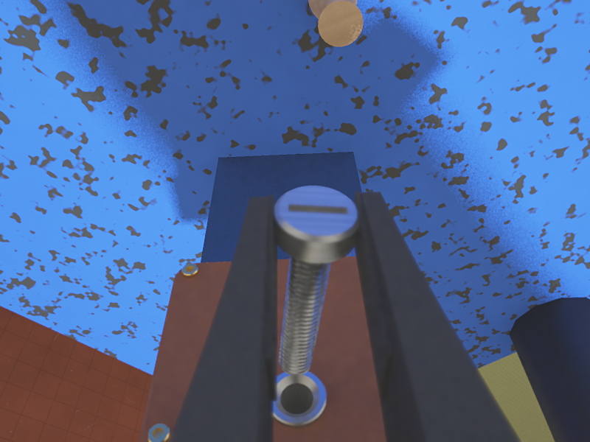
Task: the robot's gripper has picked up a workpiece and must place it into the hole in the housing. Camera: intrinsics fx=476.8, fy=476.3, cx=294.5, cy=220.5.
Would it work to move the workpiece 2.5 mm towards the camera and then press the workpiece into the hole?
No. Tilt the workpiece's rear end 7° left, pivoting on its tip. Then make that move, and guide it straight in.
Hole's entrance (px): [296, 395]
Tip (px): [295, 361]
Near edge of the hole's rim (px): [297, 411]
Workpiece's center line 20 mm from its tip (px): [303, 308]
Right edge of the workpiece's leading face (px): [311, 361]
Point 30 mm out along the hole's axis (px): [291, 321]
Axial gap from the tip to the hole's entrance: 10.9 mm
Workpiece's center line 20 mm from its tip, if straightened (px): [291, 309]
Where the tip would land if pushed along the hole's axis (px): [296, 385]
